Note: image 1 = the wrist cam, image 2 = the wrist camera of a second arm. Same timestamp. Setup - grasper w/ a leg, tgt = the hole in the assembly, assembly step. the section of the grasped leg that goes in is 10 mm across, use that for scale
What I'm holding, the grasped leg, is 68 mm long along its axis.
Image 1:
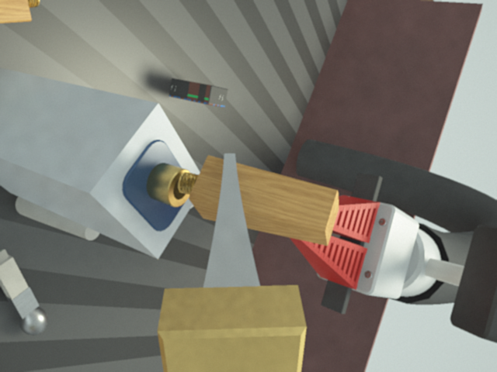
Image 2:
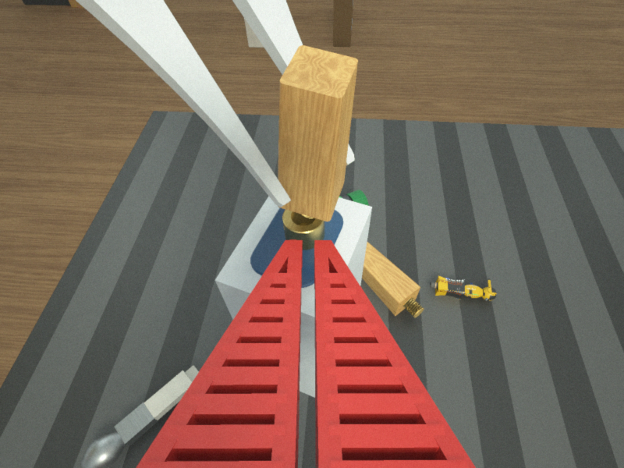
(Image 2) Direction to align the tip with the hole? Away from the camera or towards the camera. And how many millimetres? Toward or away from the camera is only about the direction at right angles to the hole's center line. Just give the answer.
towards, 2.1 mm

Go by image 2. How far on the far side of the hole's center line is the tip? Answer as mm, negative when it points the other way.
2.1

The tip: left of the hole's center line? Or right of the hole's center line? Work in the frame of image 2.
right

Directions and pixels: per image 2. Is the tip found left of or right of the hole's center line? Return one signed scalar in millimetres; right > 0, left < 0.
3.1

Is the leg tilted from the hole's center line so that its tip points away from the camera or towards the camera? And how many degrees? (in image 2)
away, 7°

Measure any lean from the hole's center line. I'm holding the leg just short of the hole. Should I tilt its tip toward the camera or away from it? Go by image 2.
Toward the camera.
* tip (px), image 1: (183, 182)
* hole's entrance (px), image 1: (181, 188)
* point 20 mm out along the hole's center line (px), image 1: (217, 200)
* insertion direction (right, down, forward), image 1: [-0.85, -0.26, 0.45]
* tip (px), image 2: (310, 209)
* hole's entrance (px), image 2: (303, 215)
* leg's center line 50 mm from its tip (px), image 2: (316, 120)
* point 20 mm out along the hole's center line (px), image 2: (301, 182)
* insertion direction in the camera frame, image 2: [0.02, 0.60, 0.80]
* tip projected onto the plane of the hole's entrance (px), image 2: (310, 211)
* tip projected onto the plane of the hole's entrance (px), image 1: (180, 181)

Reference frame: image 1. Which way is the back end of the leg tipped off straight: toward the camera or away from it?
The back end is tipped away from the camera.

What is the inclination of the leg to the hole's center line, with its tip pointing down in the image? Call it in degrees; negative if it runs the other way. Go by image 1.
4

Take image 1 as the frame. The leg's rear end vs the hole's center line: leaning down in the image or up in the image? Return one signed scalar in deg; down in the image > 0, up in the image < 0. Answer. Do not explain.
-4
